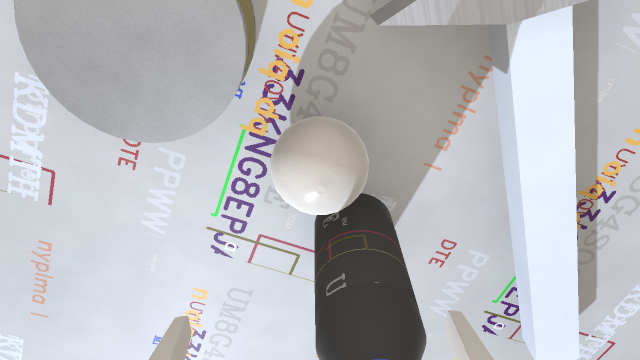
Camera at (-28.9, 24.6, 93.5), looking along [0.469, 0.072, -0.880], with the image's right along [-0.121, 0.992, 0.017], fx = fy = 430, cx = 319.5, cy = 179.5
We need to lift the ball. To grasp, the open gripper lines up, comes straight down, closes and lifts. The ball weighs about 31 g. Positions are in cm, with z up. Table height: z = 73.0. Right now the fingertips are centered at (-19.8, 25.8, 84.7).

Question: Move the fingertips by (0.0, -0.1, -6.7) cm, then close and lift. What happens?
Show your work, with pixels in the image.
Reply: Open fingertips: (227, 201) and (399, 197)
Their height above the table: 5.0 cm
Way in: clear.
Between the pads: nothing. They close 0.4 cm short of it.
Answer: The fingers miss it, and close on air.

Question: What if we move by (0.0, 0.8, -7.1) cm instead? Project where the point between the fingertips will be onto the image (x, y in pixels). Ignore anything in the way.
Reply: (335, 196)
